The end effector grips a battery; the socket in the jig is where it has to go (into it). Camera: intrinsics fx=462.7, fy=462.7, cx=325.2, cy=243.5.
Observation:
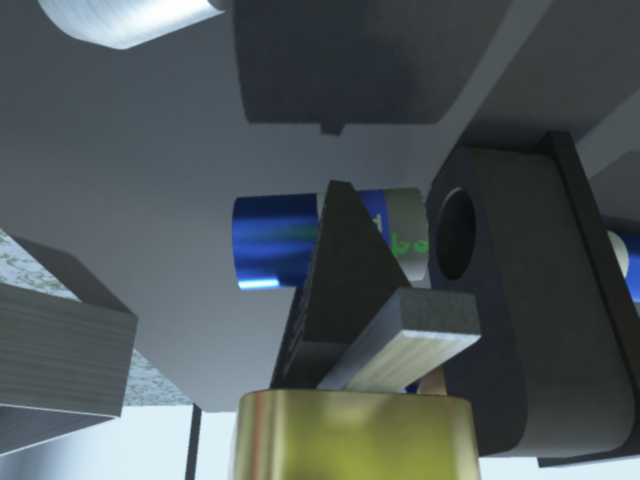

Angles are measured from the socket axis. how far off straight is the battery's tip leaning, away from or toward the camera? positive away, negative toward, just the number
-8°
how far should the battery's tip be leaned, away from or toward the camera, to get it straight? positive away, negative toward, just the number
+8°
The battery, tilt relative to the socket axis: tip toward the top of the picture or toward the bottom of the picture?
Up
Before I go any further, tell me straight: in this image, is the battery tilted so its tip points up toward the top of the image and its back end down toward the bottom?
Yes
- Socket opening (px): [453, 234]
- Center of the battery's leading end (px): [418, 233]
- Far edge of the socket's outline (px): [435, 233]
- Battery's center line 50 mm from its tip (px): [240, 243]
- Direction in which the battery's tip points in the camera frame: [1.00, -0.06, 0.01]
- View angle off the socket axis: 66 deg
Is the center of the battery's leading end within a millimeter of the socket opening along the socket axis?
No
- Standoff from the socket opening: 11 mm
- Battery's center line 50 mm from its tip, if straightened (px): [237, 220]
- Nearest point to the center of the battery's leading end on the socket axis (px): [417, 231]
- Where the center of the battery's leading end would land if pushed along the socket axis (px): [454, 236]
